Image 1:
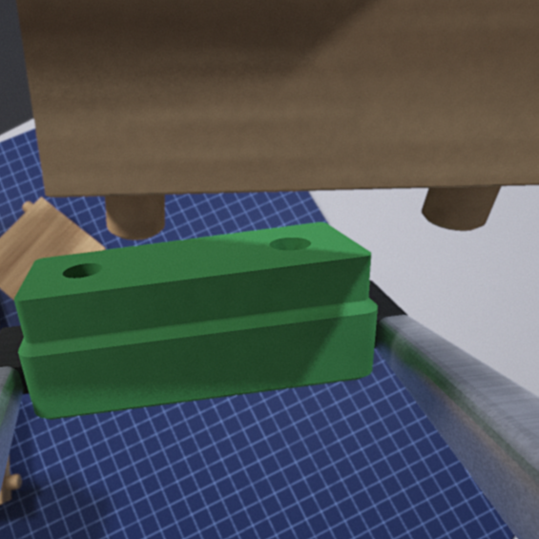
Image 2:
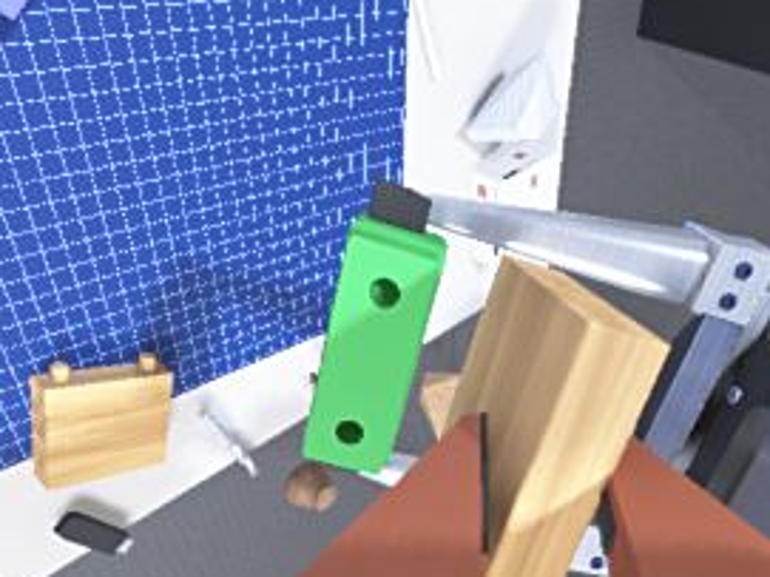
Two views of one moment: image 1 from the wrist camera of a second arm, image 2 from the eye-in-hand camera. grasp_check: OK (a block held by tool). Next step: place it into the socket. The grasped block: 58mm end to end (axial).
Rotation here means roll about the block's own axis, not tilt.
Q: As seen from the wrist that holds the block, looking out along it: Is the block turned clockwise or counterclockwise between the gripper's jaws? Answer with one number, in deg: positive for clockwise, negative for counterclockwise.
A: 18.2
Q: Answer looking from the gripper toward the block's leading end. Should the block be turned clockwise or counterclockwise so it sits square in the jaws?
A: Counterclockwise
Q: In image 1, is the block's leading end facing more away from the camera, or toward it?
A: Away
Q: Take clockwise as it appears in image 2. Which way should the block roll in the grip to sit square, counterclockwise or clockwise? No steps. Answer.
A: Counterclockwise
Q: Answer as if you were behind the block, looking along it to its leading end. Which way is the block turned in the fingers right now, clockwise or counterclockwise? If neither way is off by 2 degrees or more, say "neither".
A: Clockwise
